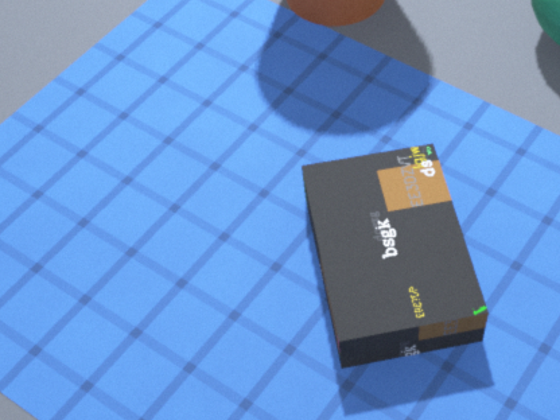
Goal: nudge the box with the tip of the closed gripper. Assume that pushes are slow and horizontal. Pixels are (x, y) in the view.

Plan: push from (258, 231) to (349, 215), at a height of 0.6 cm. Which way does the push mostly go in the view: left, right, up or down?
right

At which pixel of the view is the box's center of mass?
(389, 250)

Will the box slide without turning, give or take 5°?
No
